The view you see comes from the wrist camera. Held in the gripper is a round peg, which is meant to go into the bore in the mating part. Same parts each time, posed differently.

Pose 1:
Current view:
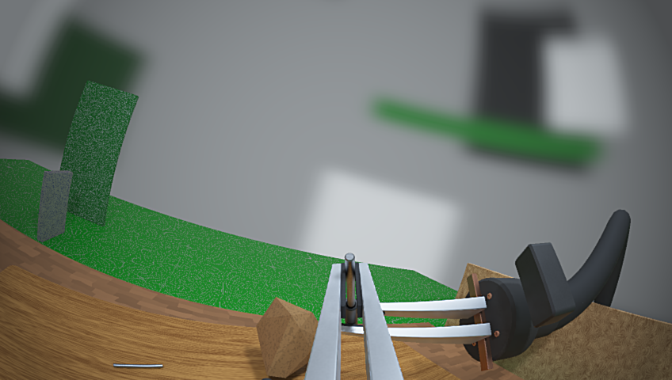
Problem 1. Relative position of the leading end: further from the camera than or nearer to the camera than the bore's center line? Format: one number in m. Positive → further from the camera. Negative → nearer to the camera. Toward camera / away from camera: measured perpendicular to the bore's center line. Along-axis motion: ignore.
0.000

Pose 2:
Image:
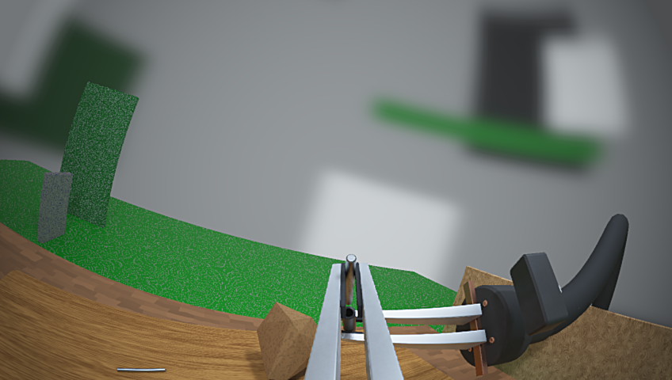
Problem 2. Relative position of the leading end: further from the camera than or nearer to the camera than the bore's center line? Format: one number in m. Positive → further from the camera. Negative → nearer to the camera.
+0.004

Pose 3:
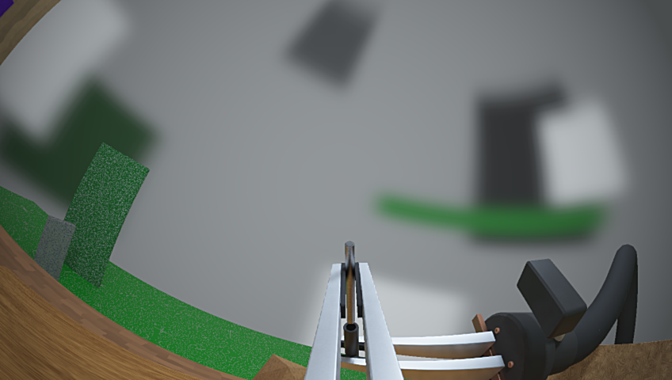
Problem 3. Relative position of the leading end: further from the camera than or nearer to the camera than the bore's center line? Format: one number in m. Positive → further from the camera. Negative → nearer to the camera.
-0.001

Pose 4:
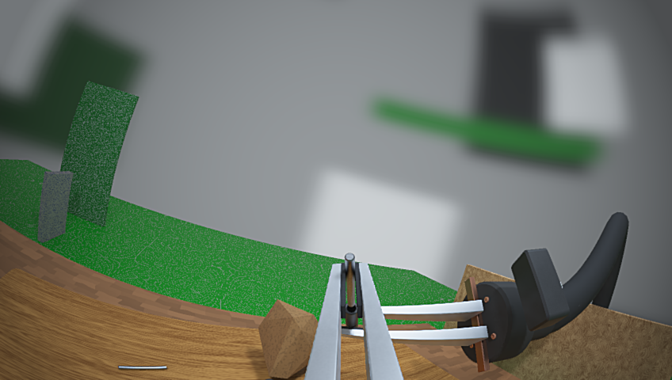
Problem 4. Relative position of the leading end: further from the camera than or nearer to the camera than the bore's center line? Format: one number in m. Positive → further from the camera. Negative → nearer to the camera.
0.000

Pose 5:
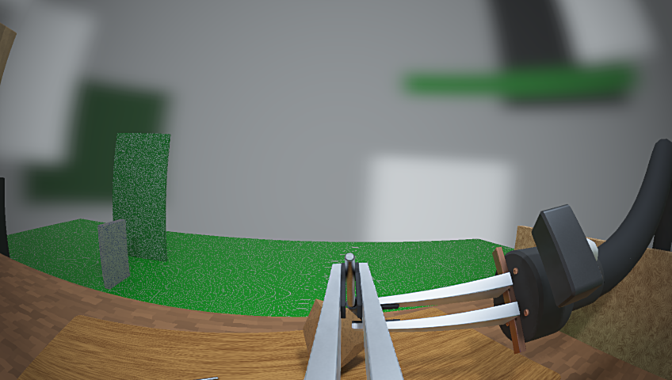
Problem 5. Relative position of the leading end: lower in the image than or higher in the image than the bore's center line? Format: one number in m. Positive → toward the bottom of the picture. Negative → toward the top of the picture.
+0.002

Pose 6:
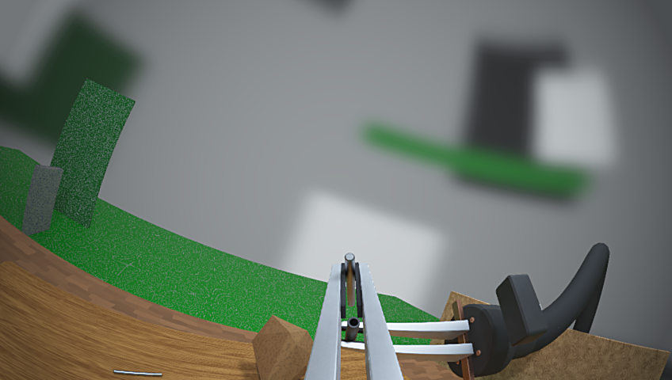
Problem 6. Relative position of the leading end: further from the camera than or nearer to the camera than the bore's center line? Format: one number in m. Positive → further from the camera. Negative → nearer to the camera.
-0.001

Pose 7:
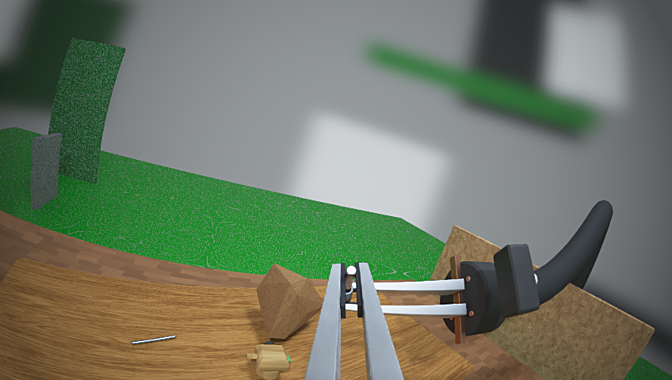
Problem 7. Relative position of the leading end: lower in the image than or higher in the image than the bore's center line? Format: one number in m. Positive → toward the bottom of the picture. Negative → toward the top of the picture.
+0.003

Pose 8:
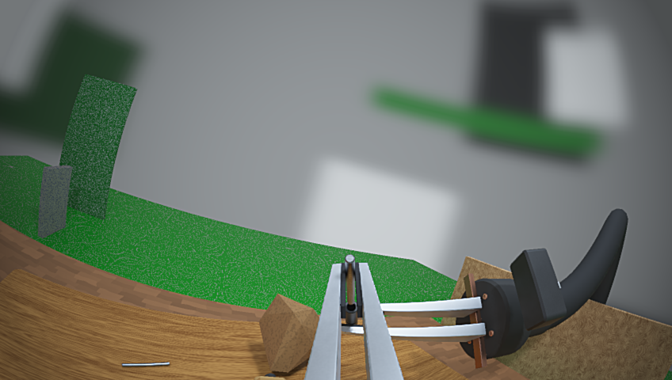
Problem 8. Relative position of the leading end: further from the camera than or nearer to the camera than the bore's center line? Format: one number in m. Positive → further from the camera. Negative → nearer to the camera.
+0.001
